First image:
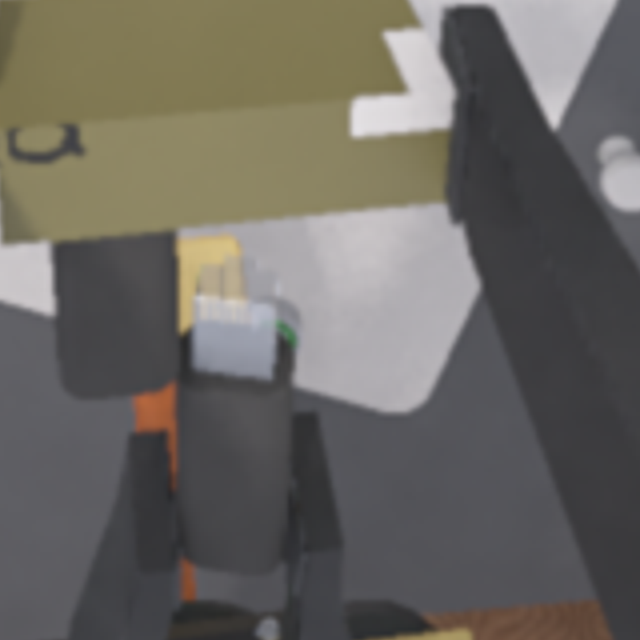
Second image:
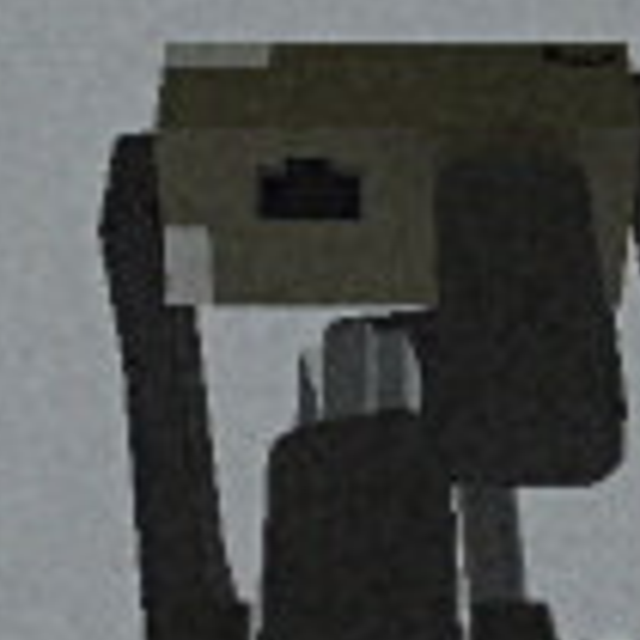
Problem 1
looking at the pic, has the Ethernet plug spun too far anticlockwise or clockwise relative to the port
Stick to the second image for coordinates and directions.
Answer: anticlockwise
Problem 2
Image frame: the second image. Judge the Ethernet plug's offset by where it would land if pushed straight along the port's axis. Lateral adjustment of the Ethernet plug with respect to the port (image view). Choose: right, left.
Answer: Left
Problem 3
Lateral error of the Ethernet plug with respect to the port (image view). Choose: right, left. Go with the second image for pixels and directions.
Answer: Right
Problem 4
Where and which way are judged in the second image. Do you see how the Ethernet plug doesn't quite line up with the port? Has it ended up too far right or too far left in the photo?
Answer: It's ended up too far right.
